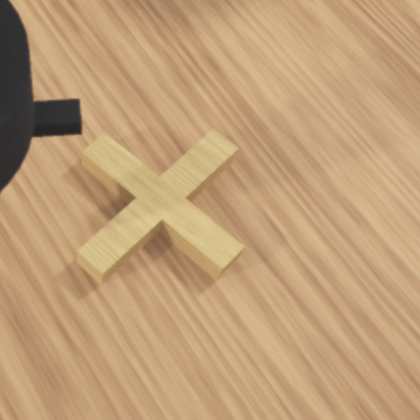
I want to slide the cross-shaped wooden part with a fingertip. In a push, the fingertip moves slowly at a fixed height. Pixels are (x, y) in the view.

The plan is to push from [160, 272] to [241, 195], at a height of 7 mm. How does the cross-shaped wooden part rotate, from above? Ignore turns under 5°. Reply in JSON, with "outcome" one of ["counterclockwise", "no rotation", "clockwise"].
{"outcome": "counterclockwise"}
